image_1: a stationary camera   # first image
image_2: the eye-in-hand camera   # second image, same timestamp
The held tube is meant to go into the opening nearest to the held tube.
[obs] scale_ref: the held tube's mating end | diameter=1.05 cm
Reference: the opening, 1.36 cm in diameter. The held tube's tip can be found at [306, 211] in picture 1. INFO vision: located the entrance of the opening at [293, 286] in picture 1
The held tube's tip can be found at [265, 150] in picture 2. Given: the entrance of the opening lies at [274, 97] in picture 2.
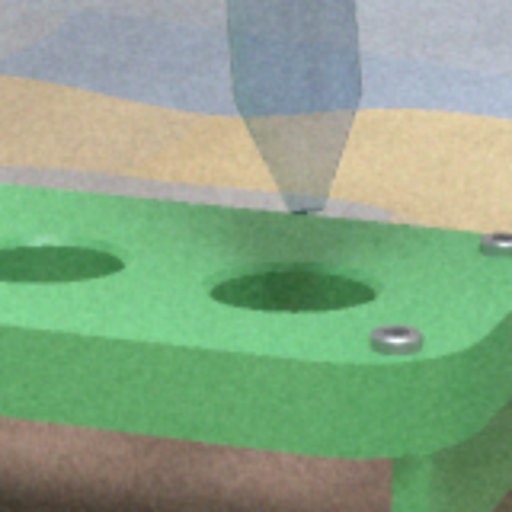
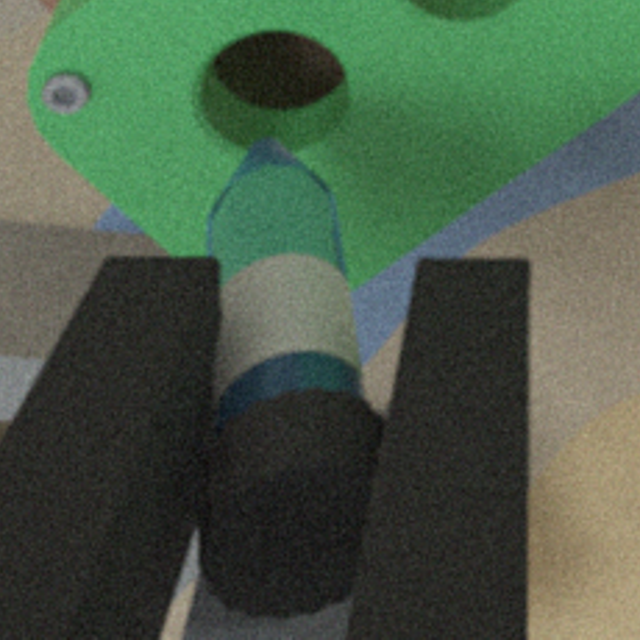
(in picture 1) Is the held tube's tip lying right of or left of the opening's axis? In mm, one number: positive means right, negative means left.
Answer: 1
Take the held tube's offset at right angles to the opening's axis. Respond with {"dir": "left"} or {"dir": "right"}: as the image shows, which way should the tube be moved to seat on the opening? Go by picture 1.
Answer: {"dir": "left"}
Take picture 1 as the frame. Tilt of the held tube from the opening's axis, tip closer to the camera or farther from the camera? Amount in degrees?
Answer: closer, 8 degrees
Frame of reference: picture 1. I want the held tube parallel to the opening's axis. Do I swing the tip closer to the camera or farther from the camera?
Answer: farther
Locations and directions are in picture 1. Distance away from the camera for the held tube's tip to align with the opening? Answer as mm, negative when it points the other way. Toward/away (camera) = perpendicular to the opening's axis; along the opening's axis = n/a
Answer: 0
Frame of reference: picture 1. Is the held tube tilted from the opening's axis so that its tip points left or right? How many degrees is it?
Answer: right, 5 degrees
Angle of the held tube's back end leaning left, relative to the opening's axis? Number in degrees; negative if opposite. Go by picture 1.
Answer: 5
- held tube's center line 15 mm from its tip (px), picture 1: [292, 26]
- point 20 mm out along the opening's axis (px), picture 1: [295, 45]
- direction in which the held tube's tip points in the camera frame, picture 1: [0.07, 0.99, 0.12]
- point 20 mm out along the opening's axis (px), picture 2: [248, 246]
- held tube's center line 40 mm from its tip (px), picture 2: [301, 522]
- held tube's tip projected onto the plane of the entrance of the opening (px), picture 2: [272, 108]
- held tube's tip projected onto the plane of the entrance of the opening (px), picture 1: [306, 284]
